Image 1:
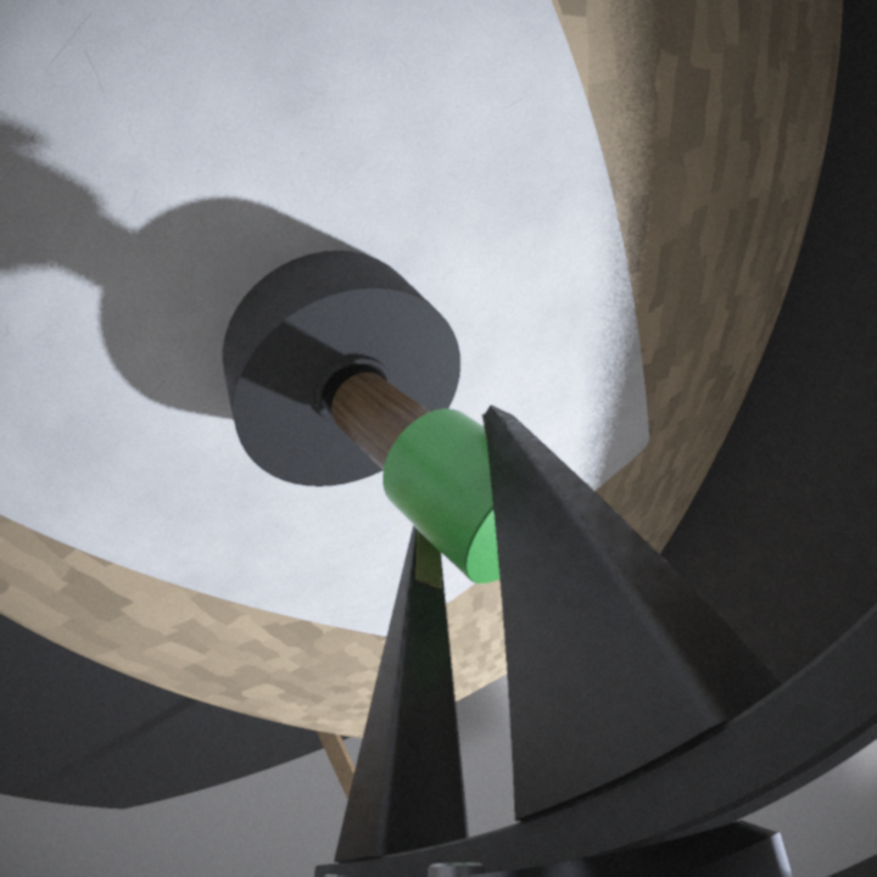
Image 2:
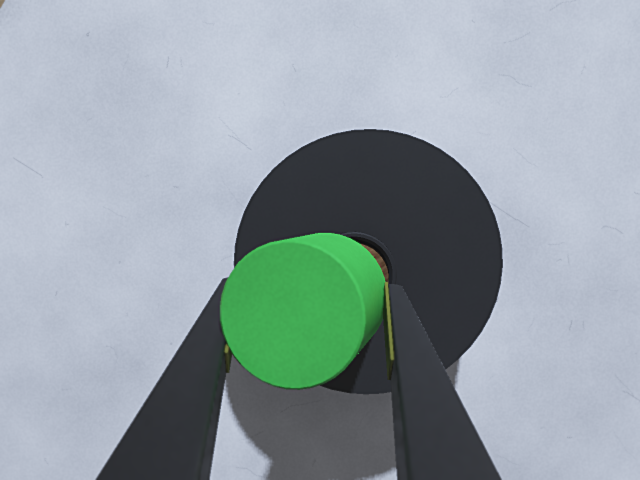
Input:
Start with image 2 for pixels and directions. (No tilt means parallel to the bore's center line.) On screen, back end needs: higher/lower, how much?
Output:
Lower, 5°
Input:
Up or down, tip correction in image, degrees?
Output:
Up 5°
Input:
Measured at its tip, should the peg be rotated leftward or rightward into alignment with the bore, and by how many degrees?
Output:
Leftward, 13°
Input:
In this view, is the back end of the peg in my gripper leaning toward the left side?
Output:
Yes
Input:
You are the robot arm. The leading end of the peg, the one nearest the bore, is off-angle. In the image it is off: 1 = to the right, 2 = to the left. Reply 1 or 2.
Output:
1
